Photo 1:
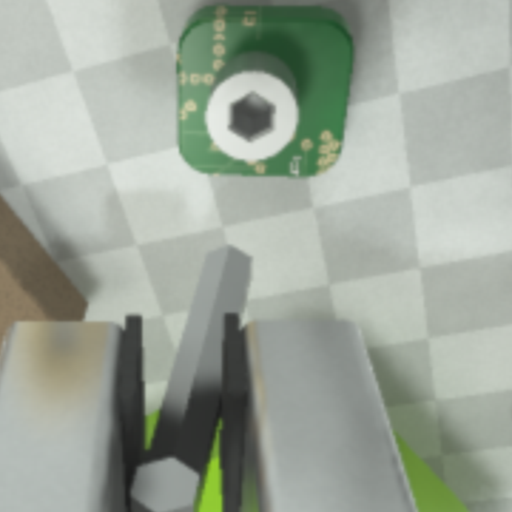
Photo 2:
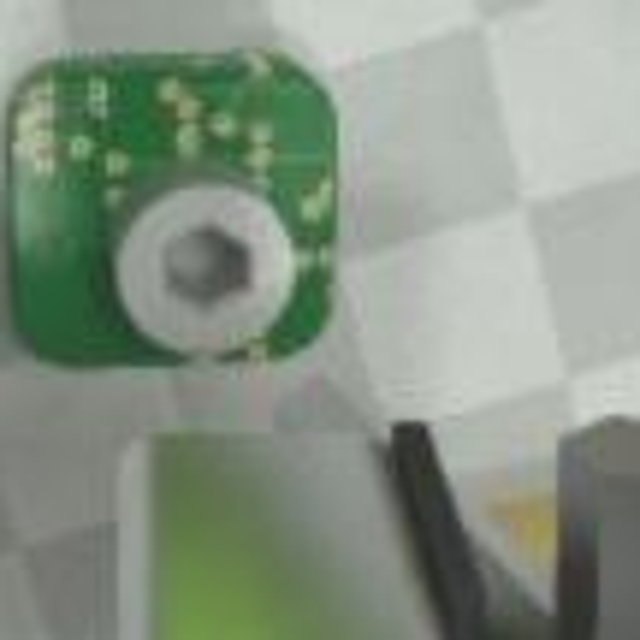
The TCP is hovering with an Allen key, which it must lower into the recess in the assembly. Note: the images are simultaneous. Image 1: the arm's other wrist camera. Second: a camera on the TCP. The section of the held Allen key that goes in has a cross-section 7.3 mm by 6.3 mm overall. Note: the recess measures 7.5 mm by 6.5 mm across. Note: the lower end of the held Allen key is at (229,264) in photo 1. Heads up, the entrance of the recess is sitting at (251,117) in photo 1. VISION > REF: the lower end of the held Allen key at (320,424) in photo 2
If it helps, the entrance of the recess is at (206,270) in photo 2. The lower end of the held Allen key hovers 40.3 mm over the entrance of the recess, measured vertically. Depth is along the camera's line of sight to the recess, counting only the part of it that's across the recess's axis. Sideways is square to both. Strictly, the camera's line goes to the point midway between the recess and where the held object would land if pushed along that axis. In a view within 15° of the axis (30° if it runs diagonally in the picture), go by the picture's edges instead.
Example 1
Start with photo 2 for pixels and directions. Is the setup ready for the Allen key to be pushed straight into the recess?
No. Tilt the Allen key's tail end 7° left, pivoting on its tip. Move the Allen key 3.0 mm left and 3.0 mm farther from the camera. Then slide it straight in.
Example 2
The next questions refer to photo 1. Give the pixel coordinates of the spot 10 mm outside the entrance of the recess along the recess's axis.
(249,142)
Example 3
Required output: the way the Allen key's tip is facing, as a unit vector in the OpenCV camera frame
[0.20, -0.70, 0.68]
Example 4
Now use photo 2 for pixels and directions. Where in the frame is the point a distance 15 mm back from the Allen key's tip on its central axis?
(402,521)
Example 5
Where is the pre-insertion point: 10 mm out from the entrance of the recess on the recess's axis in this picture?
(223,312)
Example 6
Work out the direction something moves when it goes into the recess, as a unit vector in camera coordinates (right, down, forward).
[-0.10, -0.21, 0.97]
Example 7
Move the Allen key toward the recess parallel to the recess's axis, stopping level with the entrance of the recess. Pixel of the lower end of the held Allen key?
(225,227)
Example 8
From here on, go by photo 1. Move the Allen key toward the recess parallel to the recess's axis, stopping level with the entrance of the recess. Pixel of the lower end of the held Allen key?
(241,139)
